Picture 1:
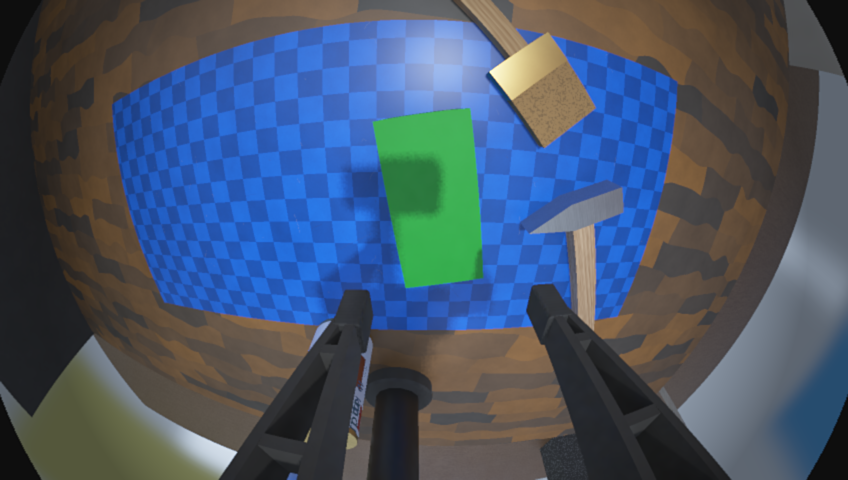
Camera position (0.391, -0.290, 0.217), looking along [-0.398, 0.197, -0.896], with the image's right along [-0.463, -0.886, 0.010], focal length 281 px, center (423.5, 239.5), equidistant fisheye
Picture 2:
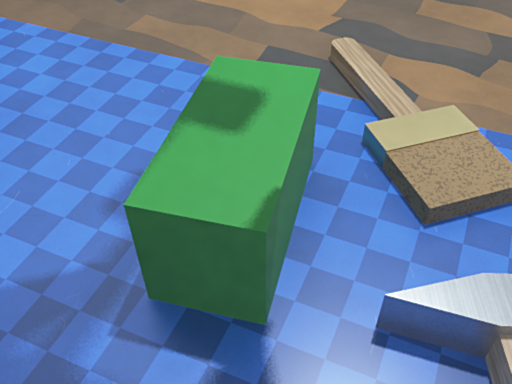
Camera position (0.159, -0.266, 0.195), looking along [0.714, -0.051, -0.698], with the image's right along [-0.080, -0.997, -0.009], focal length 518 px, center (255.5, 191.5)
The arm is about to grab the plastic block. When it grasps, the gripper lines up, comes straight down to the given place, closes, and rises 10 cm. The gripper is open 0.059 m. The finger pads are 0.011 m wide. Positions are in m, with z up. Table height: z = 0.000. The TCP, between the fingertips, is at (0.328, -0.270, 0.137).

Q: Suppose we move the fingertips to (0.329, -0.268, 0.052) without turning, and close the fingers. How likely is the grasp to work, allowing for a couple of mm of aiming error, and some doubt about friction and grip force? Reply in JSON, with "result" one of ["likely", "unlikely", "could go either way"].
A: {"result": "likely"}

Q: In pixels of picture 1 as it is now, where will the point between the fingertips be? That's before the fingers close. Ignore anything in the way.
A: (435, 216)

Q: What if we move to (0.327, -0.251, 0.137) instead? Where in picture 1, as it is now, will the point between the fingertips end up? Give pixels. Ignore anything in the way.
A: (409, 321)

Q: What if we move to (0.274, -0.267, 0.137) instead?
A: (492, 377)

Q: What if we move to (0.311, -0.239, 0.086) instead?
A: (406, 286)

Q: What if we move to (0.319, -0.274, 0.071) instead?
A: (454, 239)

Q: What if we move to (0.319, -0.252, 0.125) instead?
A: (420, 314)

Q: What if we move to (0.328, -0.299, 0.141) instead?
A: (528, 276)

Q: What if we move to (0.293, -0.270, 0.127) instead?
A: (481, 340)

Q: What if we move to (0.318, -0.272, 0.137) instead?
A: (469, 317)
